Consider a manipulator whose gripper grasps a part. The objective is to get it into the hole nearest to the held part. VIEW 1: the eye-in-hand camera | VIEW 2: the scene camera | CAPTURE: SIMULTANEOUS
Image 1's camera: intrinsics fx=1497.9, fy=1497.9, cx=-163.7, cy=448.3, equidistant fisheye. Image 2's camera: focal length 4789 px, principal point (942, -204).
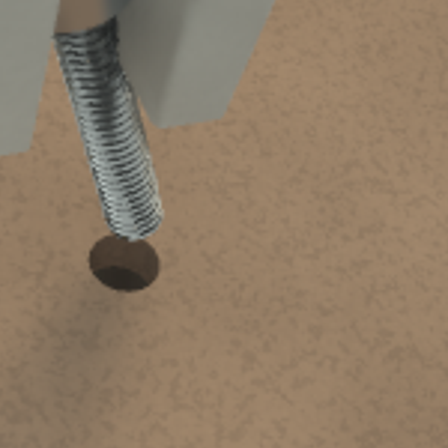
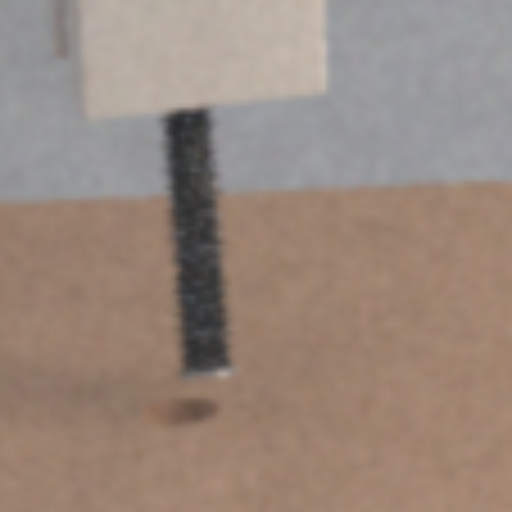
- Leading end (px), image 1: (134, 217)
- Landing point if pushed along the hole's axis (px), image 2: (210, 413)

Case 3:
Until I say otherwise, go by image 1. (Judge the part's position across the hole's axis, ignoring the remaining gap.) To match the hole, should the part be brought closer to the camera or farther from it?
Closer

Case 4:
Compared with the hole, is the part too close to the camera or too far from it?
Too far
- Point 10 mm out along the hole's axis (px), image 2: (172, 307)
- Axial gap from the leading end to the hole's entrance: 4 mm

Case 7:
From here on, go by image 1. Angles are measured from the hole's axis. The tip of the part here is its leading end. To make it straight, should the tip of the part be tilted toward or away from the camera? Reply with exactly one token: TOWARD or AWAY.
TOWARD
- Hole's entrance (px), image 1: (124, 262)
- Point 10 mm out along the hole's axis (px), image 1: (137, 200)
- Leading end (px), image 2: (208, 376)
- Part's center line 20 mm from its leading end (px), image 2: (190, 158)

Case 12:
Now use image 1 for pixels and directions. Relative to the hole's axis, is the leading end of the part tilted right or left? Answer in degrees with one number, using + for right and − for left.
15
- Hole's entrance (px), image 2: (179, 411)
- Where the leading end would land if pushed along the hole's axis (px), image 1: (130, 239)
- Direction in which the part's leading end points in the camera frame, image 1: [0.31, 0.42, 0.86]
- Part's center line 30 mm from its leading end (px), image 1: (83, 24)

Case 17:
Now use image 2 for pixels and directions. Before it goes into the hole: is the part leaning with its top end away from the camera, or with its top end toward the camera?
away

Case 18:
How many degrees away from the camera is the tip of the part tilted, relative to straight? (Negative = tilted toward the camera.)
-16°
